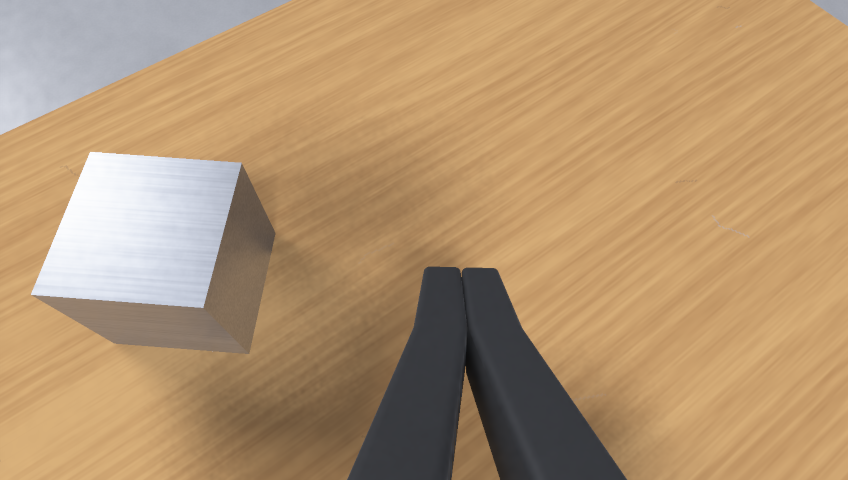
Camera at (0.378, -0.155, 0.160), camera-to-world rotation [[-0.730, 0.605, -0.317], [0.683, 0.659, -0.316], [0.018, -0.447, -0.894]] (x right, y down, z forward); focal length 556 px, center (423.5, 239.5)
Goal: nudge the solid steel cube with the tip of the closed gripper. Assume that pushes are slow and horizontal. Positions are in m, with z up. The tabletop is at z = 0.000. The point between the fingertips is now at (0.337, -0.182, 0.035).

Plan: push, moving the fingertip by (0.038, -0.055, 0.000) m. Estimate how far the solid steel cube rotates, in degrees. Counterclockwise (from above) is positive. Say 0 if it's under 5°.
0

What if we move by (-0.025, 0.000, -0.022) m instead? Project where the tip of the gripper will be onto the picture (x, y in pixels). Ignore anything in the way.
(515, 265)

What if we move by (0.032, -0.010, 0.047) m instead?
(288, 264)

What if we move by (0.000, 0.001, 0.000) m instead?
(461, 292)
